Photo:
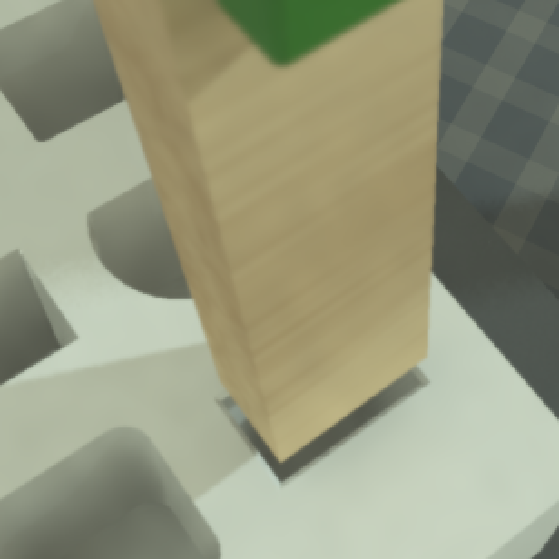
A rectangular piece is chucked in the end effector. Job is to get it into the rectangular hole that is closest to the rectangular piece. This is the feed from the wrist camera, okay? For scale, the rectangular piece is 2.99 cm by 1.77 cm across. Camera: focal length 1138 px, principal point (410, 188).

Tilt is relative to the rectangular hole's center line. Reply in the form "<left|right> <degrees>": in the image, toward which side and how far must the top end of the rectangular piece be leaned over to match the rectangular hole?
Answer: right 5
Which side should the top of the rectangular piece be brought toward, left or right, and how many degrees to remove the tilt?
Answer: Right, 5°
